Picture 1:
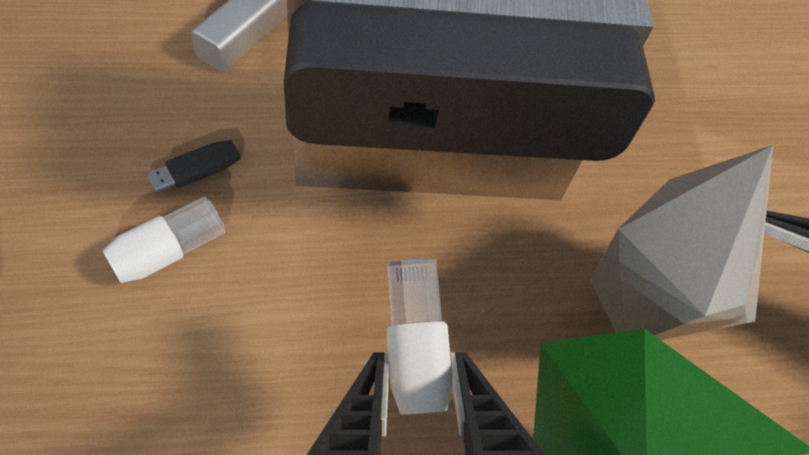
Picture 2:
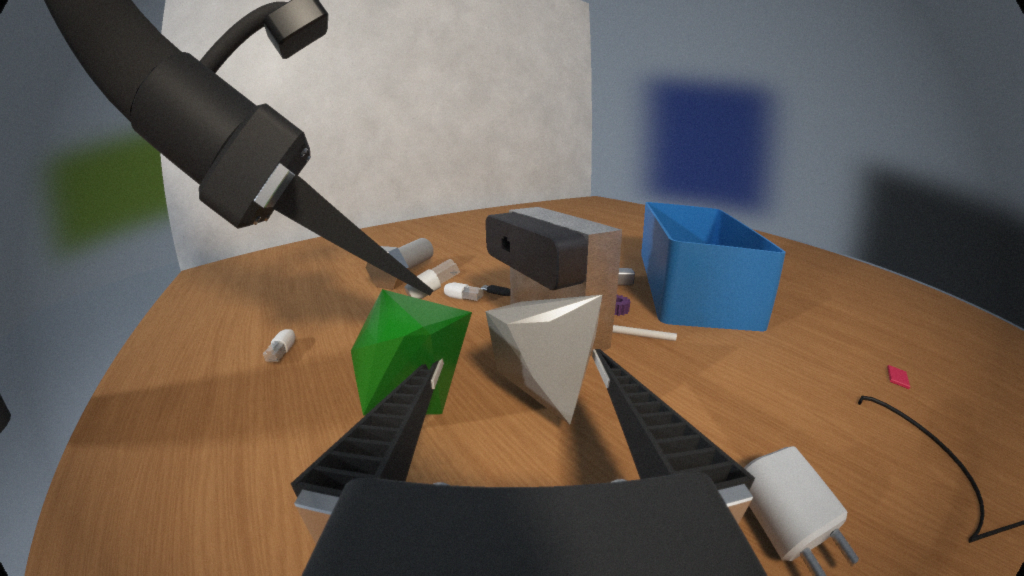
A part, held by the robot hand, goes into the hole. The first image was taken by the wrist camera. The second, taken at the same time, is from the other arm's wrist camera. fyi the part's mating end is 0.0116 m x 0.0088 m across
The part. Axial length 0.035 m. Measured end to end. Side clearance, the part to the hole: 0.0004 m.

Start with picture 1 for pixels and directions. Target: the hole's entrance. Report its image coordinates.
(412, 117)

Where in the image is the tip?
(411, 262)

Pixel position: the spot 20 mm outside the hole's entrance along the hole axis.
(413, 182)

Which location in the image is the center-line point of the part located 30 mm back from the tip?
(421, 390)

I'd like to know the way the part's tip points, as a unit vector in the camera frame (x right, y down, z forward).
[-0.08, -0.97, 0.21]

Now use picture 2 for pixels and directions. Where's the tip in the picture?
(454, 266)

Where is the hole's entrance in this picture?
(505, 245)

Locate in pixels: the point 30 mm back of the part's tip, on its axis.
(415, 290)

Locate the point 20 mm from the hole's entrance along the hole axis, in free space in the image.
(478, 249)

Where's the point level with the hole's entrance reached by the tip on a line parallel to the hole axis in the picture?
(506, 257)

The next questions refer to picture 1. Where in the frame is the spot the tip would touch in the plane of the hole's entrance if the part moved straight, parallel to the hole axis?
(410, 138)

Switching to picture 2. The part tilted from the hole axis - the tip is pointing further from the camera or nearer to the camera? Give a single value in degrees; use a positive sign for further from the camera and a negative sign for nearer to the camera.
0

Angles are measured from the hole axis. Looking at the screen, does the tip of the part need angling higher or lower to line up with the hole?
Lower

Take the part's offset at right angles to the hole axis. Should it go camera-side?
Yes.

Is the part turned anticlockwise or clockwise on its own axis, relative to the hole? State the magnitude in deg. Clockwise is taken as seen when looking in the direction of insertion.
anticlockwise, 6 degrees

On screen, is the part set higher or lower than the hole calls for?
lower

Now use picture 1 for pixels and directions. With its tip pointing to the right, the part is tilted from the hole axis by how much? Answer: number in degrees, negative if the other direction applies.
-4

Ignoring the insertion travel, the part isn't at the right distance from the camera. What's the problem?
It's too far from the camera.

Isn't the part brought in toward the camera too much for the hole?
No
